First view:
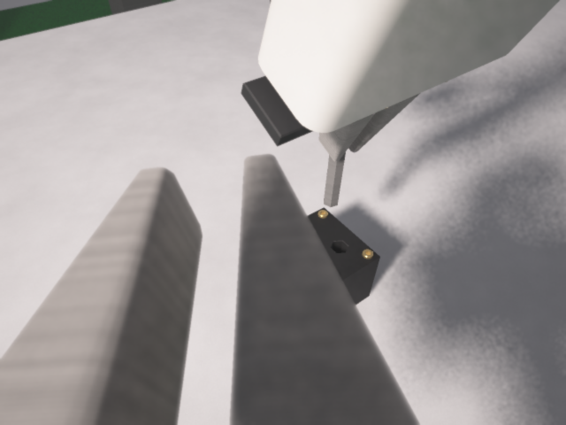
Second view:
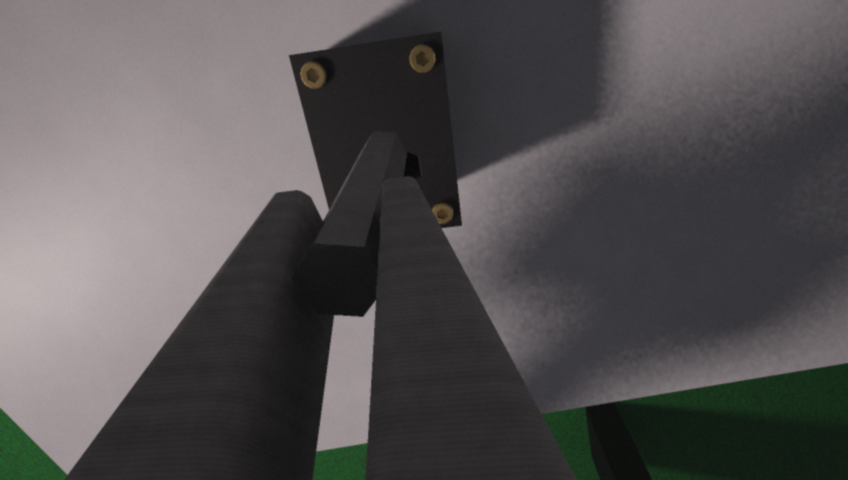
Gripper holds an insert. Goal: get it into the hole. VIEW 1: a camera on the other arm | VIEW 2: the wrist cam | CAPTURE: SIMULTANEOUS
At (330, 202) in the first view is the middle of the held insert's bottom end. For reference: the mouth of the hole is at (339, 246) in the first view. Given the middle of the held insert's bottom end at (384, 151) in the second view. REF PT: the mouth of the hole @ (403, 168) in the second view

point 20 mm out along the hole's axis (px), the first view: (343, 224)
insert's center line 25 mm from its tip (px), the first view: (335, 168)
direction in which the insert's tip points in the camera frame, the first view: [-0.02, 0.72, 0.69]
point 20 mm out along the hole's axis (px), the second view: (398, 192)
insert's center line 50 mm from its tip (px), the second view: (343, 270)
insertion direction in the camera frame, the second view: [0.02, -0.45, 0.89]
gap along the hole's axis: 28.5 mm
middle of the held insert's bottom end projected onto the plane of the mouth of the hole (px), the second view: (395, 124)
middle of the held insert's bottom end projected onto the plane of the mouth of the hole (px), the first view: (326, 234)
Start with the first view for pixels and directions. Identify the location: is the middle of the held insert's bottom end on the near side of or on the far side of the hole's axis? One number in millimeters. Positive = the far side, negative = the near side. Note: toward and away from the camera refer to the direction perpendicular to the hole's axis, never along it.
8.4
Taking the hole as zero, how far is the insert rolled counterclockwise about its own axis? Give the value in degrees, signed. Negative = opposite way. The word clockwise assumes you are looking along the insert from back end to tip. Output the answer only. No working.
18
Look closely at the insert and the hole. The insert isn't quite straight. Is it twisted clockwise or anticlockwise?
anticlockwise
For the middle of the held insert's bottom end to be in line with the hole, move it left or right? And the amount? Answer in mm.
right, 9.2 mm
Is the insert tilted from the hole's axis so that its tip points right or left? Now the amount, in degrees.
left, 1°
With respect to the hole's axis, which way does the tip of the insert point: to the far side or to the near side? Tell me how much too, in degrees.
near side, 1°
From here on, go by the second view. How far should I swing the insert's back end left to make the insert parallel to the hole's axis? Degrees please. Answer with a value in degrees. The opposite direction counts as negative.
1
